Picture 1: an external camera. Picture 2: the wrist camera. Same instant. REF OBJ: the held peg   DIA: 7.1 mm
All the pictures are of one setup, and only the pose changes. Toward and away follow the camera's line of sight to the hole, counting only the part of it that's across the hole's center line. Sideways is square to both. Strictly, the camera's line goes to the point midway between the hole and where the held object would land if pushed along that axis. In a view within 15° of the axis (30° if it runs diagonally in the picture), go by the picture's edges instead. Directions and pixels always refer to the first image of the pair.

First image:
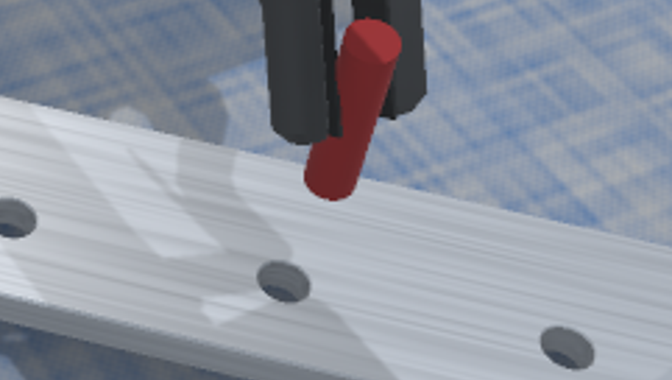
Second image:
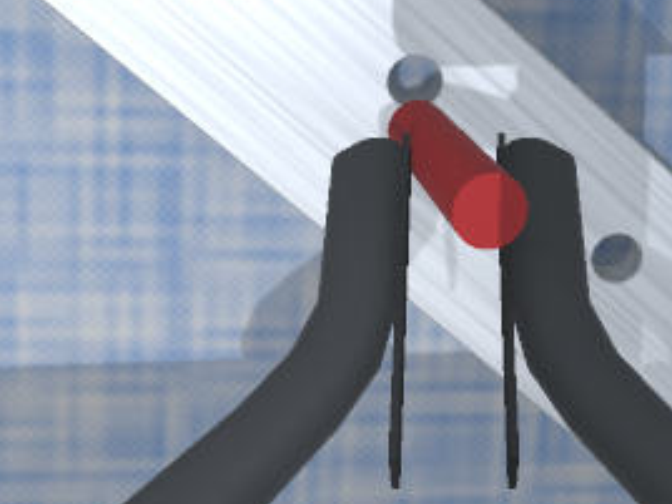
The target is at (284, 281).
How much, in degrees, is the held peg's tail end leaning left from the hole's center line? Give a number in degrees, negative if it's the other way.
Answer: 1

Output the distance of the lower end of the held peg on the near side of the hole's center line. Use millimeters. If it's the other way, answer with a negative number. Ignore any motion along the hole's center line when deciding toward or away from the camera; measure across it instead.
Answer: -1

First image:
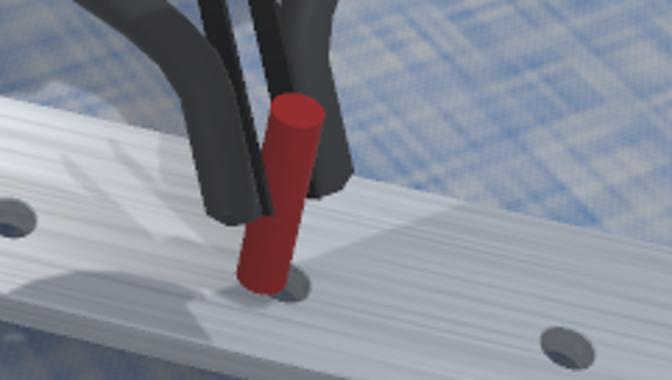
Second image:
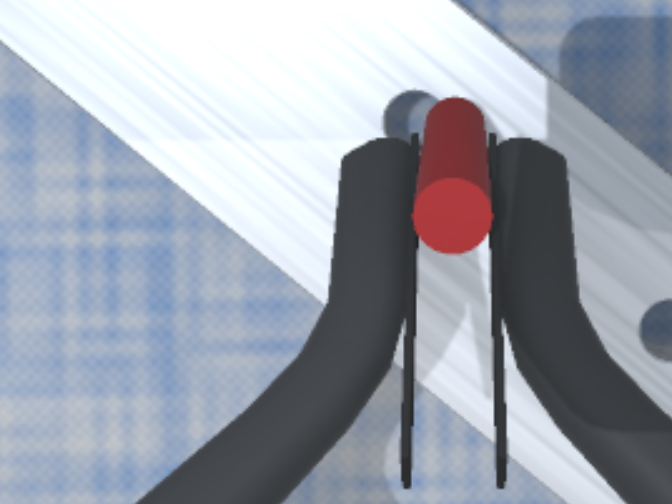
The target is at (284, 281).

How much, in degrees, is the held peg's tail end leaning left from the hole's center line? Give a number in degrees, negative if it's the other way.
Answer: 5

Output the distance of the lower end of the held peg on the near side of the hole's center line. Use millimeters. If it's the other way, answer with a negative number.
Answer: 4

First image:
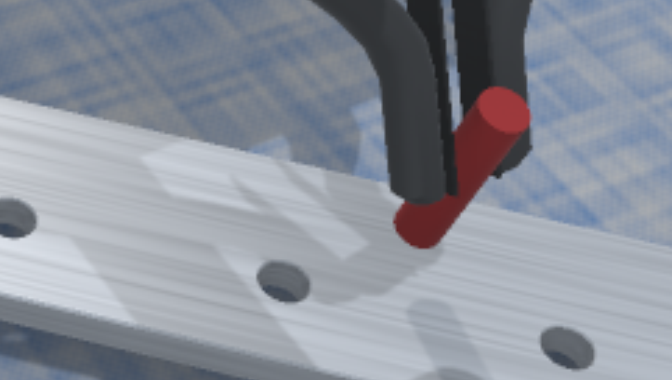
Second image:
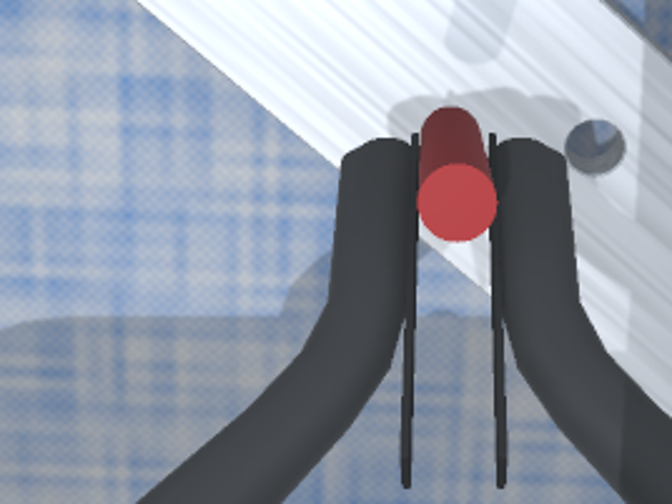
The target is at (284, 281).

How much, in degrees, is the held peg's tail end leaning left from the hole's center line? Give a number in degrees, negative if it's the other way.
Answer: -8

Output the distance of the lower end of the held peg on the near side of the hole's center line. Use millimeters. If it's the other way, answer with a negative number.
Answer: -12

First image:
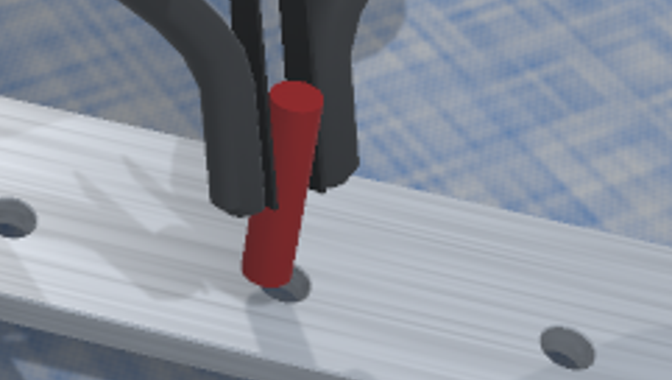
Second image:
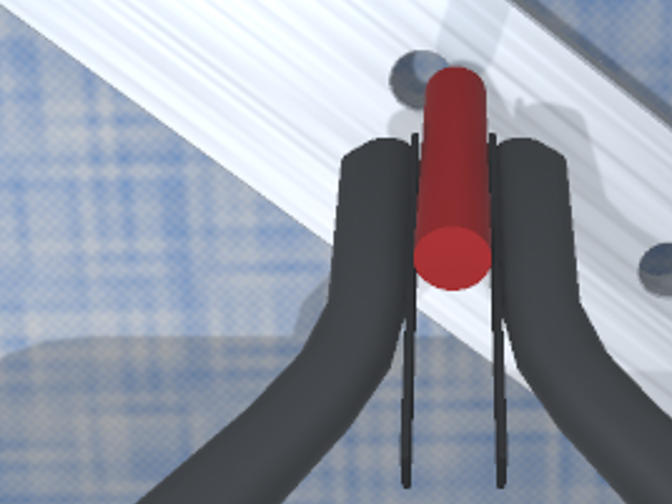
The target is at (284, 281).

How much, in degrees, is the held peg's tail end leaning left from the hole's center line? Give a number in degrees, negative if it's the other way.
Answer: 7

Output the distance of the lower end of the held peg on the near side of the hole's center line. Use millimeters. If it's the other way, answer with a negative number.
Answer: 3
